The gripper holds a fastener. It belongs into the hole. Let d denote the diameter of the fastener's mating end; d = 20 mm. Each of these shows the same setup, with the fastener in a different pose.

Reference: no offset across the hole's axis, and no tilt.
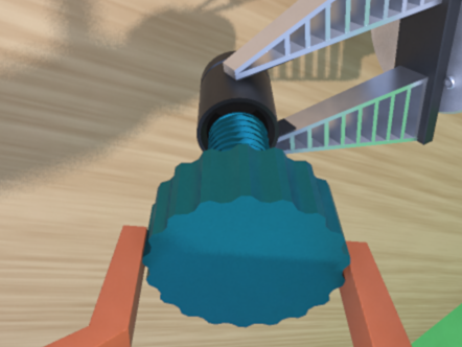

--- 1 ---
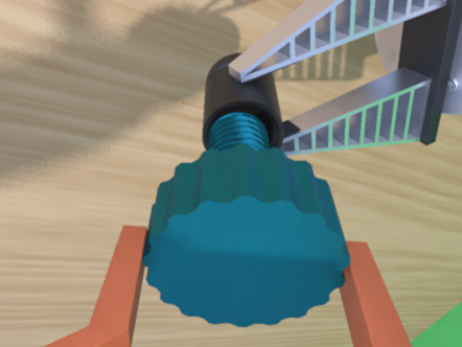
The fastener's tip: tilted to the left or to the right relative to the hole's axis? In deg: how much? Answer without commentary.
0°

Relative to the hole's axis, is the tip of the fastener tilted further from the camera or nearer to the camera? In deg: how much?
0°

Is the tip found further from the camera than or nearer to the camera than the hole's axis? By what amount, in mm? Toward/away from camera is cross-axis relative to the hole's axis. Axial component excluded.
1.5 mm nearer

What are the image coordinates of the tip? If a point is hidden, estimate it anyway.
(237, 136)

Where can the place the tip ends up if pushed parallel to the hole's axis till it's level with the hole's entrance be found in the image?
(237, 133)
